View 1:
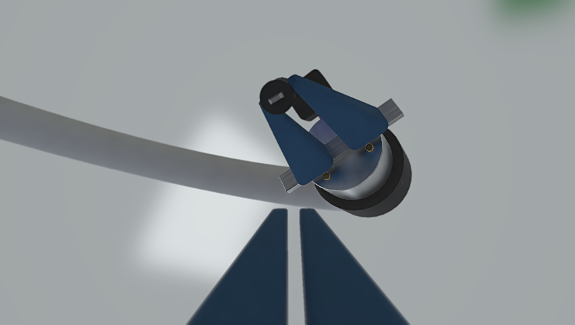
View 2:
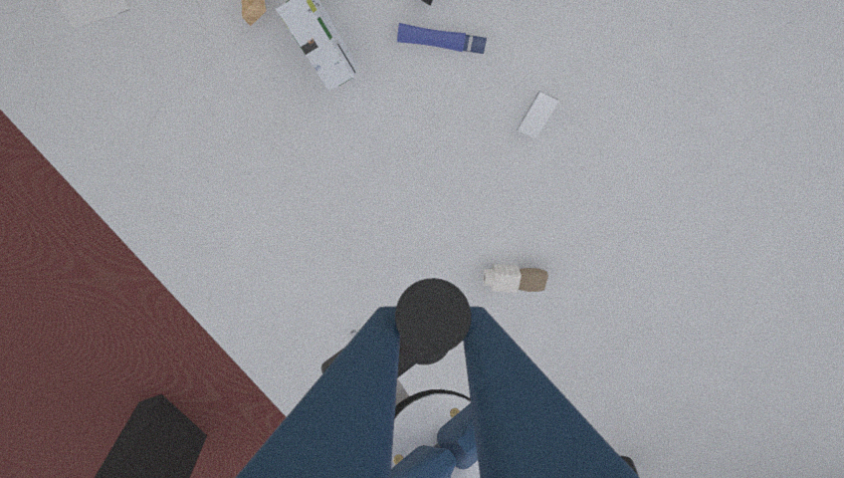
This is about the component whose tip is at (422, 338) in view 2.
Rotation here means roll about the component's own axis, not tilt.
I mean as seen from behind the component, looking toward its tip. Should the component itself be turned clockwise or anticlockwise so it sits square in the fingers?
clockwise

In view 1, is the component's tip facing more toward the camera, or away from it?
toward

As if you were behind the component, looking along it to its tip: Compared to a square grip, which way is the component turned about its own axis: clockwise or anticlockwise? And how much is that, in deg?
anticlockwise, 7°

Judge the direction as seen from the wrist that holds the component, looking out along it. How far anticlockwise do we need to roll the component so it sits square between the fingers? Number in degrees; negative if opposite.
-7
